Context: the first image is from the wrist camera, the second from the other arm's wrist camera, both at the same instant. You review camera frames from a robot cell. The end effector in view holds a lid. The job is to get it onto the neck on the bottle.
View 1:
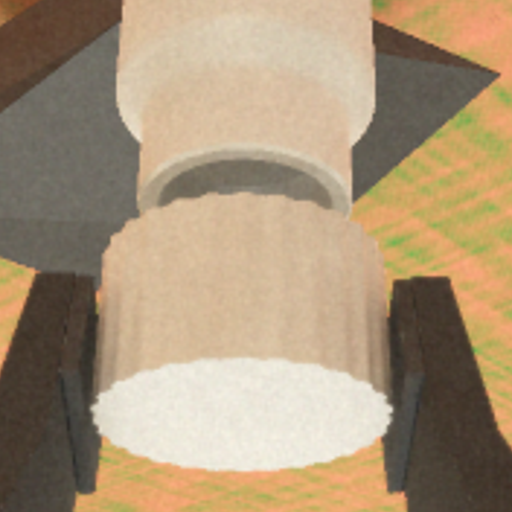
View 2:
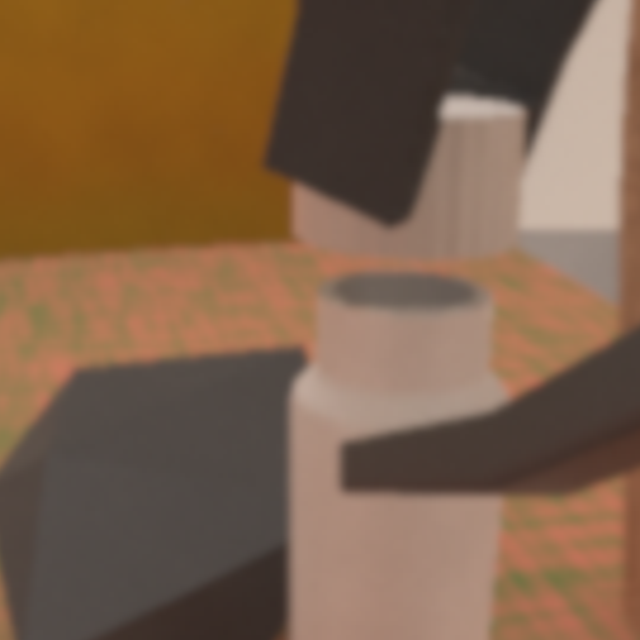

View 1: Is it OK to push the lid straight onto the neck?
Yes. It's lined up and straight, so push it straight on.
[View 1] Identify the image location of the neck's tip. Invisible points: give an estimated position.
(245, 210)
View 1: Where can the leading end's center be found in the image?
(244, 269)
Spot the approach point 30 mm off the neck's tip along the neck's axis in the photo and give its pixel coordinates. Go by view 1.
(242, 454)
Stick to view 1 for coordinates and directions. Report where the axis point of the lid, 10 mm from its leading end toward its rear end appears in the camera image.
(244, 349)
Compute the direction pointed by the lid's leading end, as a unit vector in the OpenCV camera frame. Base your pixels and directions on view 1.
[-0.02, -0.87, 0.49]
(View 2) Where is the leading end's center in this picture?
(406, 234)
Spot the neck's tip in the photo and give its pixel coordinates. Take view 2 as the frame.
(405, 289)
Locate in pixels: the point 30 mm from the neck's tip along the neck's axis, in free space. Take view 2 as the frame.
(410, 77)
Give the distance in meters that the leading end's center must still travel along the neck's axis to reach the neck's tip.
0.008 m
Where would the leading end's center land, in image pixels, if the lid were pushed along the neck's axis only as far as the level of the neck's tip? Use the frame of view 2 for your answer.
(405, 289)
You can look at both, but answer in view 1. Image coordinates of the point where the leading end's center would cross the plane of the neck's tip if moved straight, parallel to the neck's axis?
(245, 210)
